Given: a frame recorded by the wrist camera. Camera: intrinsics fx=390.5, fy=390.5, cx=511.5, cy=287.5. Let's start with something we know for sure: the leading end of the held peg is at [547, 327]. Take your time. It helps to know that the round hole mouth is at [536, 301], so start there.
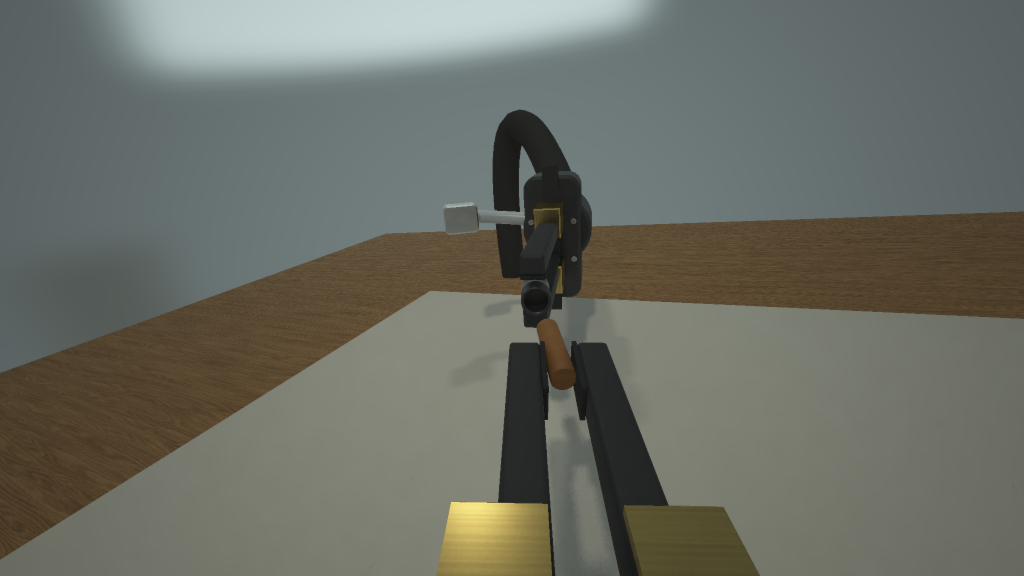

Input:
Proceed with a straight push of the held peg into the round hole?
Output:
Not yet. Swing the held peg's back end 6° to the left, pivoting on its tip. Shift the held peg 4.6 mm to the left and 3.0 mm toward the viewer. Then push it straight in.
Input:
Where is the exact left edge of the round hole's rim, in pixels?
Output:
[524, 302]
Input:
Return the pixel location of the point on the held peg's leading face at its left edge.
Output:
[537, 329]
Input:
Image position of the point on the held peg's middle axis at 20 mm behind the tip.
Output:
[553, 347]
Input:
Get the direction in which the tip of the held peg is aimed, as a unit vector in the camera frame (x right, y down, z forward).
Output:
[-0.07, -0.37, 0.93]
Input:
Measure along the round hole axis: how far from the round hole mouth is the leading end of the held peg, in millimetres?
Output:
27.3 mm
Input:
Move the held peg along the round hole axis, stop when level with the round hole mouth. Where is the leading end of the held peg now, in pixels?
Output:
[544, 305]
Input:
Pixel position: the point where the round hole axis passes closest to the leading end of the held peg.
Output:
[537, 323]
